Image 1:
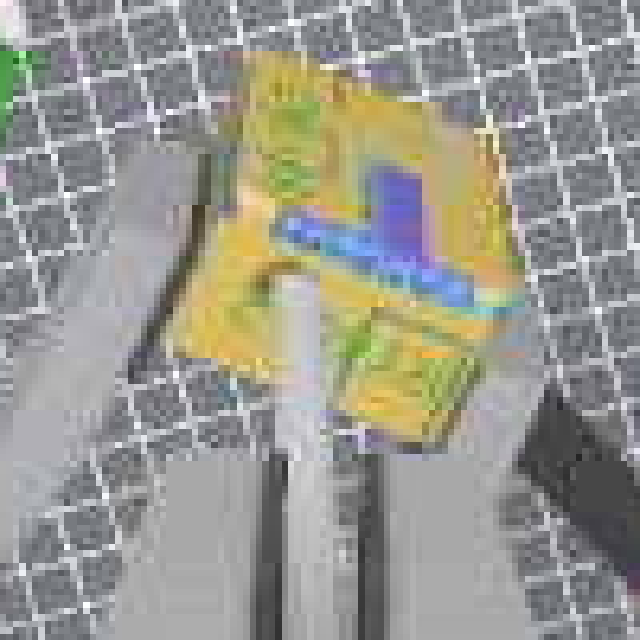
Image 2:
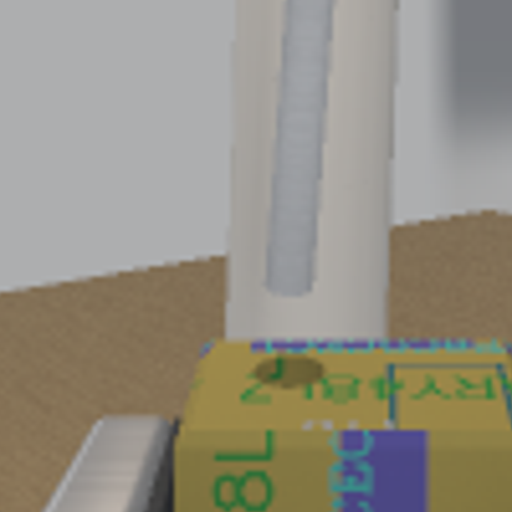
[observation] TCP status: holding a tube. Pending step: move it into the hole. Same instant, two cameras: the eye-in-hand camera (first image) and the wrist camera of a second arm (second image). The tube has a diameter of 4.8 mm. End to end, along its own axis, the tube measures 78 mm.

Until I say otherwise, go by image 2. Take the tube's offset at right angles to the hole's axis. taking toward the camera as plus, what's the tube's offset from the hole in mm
-4.0 mm
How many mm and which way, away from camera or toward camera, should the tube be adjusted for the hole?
4.0 mm toward the camera.
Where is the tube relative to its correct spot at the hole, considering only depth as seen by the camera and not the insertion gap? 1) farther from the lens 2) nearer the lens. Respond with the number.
1
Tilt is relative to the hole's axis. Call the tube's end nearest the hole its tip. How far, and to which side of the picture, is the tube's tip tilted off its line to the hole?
4.3° to the left
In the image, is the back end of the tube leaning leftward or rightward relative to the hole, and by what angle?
Rightward, 4.3°
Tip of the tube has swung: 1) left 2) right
1
